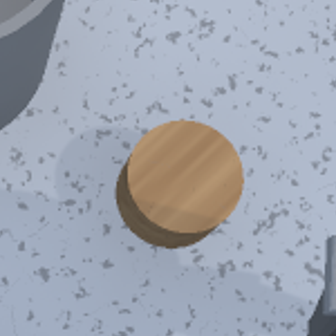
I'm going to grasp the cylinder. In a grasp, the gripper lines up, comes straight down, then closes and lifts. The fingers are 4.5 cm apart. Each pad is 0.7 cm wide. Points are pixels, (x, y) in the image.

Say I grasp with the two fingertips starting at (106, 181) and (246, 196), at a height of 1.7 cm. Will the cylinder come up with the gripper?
Yes
